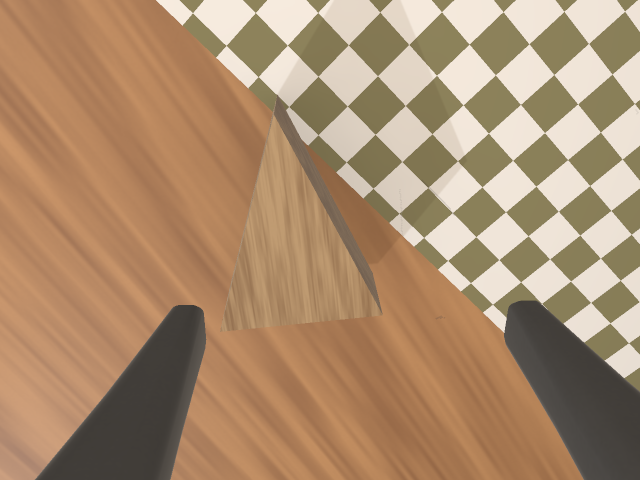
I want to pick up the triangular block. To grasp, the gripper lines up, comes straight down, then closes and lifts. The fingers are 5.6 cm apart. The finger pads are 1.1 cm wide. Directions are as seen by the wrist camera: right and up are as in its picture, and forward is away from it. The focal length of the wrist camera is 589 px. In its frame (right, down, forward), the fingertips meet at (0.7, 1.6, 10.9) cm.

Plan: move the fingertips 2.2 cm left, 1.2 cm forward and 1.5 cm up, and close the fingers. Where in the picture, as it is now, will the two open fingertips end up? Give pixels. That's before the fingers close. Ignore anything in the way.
(107, 246) and (379, 243)

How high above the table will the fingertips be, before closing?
2.7 cm

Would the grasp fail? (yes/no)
yes

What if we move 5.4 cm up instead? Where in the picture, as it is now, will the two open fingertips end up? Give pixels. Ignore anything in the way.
(205, 31) and (506, 31)

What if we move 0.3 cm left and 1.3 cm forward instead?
(203, 317) and (472, 313)

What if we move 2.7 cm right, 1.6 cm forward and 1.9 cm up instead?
(346, 224) and (606, 222)

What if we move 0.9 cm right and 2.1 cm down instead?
(253, 440) and (553, 434)

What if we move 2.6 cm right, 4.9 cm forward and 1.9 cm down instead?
(339, 368) and (546, 365)
